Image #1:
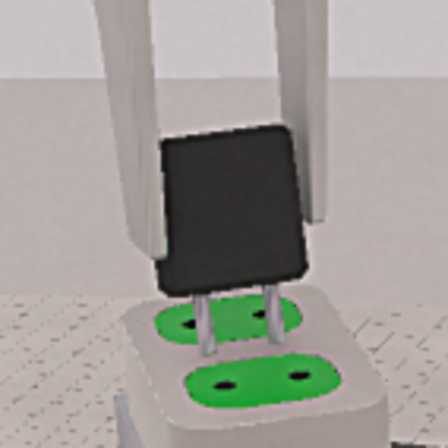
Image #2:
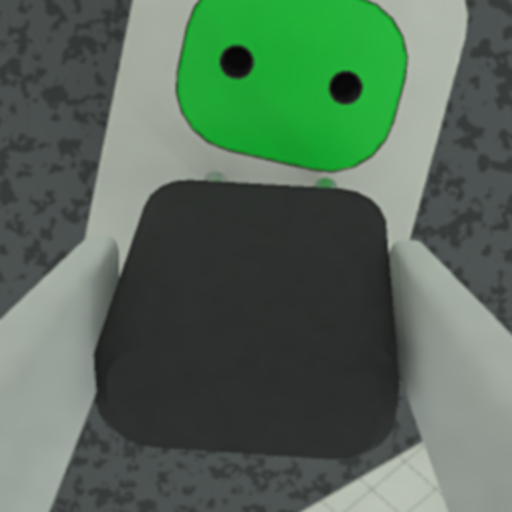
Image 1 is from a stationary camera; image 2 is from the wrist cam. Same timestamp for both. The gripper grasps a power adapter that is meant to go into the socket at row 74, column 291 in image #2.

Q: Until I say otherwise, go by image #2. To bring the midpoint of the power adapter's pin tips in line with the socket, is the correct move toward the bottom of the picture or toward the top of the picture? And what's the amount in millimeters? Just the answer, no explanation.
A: up, 19 mm

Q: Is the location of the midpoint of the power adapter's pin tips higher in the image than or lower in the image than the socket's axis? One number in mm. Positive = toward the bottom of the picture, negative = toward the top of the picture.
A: +19

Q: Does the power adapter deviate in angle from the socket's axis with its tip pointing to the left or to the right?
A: right

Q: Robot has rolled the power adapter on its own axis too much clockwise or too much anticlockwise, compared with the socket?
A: anticlockwise

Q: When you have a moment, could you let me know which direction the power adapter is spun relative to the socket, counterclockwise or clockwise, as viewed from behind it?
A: Counterclockwise

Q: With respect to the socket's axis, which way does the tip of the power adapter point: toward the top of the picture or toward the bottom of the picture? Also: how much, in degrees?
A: up, 18 degrees
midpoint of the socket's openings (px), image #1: [262, 380]
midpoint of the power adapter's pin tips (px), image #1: [243, 349]
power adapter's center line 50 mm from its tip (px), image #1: [216, 151]
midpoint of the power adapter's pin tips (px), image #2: [270, 184]
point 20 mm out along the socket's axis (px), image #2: [294, 87]
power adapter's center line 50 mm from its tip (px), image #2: [246, 379]
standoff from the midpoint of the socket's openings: 1 mm
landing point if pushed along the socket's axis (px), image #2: [270, 182]
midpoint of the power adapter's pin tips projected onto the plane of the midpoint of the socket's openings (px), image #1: [243, 353]

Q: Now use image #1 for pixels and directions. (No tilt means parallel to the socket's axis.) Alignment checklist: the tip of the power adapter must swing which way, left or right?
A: left

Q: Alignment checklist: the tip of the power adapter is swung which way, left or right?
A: right
